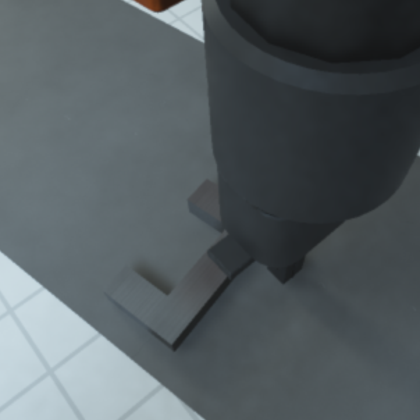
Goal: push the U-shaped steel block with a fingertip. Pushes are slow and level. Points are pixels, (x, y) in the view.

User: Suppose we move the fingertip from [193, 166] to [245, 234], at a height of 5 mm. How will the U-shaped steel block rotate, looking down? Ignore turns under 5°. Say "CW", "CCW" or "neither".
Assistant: CW
